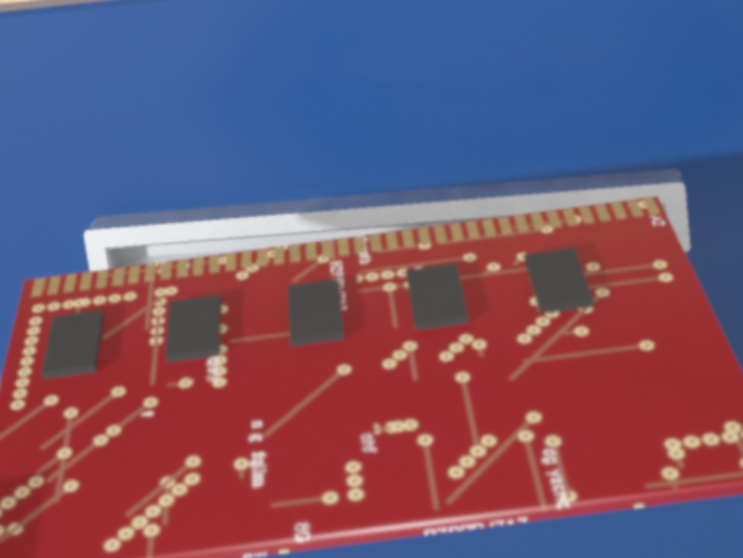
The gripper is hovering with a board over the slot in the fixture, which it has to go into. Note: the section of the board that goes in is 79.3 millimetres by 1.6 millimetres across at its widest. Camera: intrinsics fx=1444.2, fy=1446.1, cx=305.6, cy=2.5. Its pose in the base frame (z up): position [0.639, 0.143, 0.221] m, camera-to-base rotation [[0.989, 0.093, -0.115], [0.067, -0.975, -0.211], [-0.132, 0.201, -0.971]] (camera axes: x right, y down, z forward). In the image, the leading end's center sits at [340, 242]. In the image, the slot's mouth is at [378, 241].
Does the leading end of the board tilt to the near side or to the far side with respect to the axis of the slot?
Near side

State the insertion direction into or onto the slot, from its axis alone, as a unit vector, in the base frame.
[0.00, 0.00, -1.00]
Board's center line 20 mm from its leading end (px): [350, 343]
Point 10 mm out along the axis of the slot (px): [372, 267]
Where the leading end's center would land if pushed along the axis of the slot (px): [362, 167]

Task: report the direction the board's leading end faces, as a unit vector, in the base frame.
[-0.18, 0.21, -0.96]

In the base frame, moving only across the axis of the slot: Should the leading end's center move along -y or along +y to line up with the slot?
-y
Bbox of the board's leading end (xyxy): [38, 196, 643, 287]

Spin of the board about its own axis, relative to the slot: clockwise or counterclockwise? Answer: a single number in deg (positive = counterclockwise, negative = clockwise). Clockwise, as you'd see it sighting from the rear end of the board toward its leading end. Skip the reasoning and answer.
-1

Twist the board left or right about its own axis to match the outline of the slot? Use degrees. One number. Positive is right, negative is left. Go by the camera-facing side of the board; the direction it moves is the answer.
-1
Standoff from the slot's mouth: 29.8 mm
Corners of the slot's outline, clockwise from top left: [108, 250], [662, 206], [664, 230], [112, 273]

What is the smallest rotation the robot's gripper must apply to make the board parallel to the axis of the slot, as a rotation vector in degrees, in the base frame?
[-12, -10, 0]

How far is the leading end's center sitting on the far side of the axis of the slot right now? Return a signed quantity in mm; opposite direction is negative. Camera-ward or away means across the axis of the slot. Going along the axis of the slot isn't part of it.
-10.2

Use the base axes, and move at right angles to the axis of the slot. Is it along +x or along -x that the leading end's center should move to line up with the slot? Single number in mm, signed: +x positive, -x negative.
3.1
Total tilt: 16°
